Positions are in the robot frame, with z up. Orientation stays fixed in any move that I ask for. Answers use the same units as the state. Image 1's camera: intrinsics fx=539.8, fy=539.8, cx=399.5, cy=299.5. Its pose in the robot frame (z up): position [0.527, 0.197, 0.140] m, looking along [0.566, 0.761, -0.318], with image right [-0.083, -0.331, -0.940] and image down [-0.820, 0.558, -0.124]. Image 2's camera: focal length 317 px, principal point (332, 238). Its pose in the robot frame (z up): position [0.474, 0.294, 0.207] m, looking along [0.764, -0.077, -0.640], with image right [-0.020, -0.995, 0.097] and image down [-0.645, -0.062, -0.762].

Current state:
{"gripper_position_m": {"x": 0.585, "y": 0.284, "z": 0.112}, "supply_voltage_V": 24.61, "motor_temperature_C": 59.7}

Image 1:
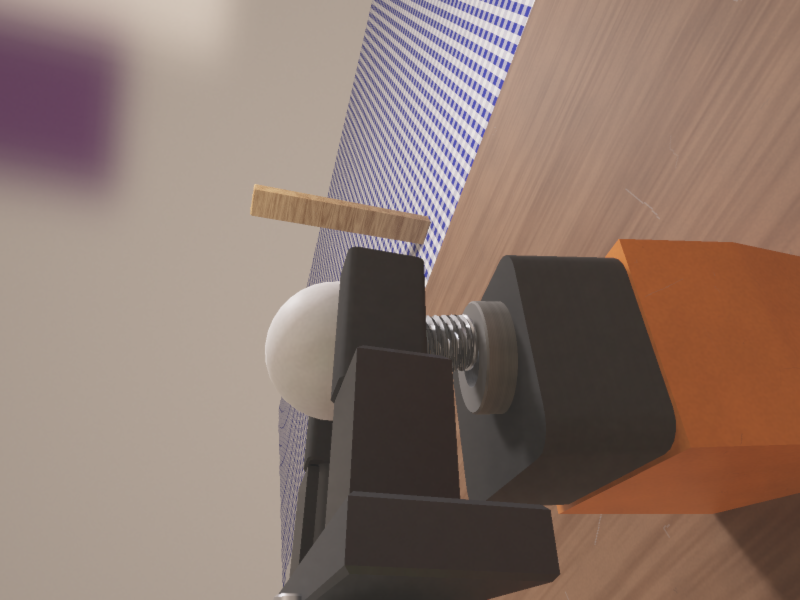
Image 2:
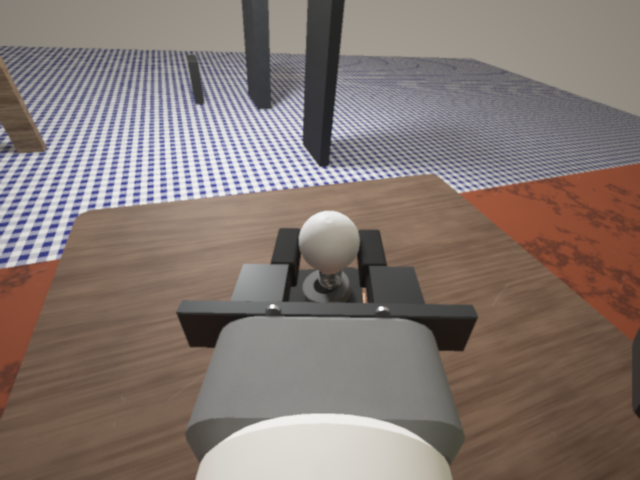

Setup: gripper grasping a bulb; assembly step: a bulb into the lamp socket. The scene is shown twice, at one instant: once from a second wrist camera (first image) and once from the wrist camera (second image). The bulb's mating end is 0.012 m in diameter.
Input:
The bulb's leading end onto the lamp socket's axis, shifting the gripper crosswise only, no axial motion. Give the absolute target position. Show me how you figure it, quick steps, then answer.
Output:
Now at {"x": 0.585, "y": 0.284, "z": 0.112}
Move by {"x": -0.002, "y": 0.002, "z": -0.001}
x: 0.585 - 0.002 = 0.583
y: 0.284 + 0.002 = 0.286
z: 0.112 - 0.001 = 0.111
So: {"x": 0.583, "y": 0.286, "z": 0.111}

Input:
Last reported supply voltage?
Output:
24.61 V
